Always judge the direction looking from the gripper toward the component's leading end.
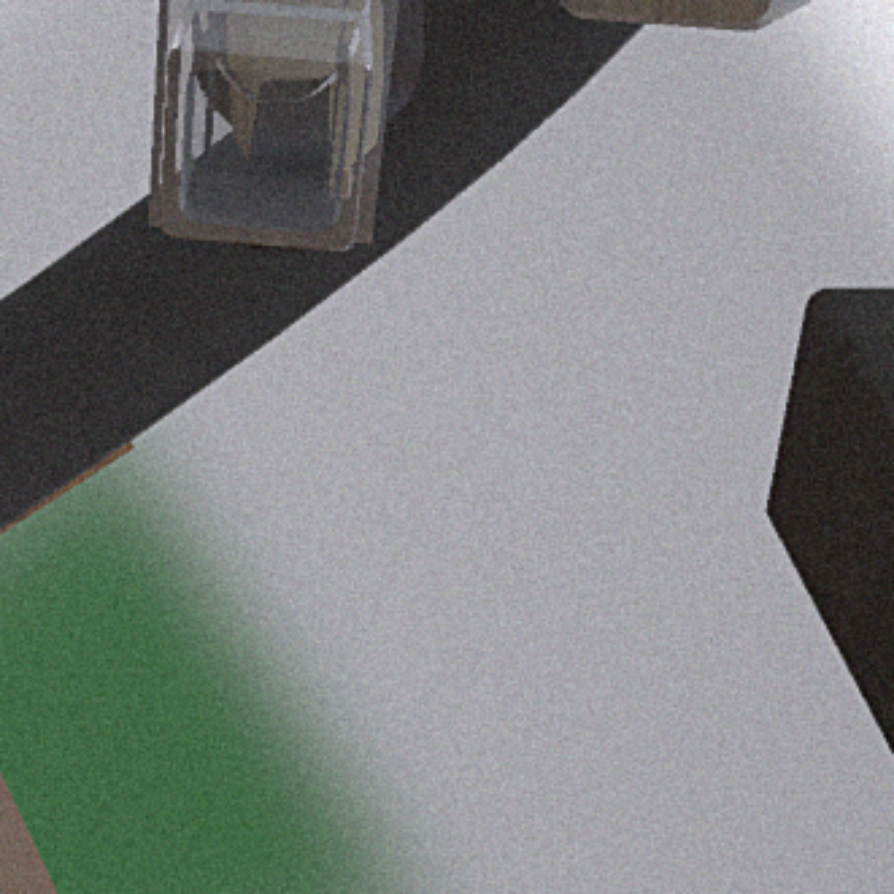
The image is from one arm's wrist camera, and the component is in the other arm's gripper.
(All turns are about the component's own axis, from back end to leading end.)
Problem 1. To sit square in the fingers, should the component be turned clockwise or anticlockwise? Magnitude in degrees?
Clockwise, 6°
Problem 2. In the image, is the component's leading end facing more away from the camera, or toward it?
Toward
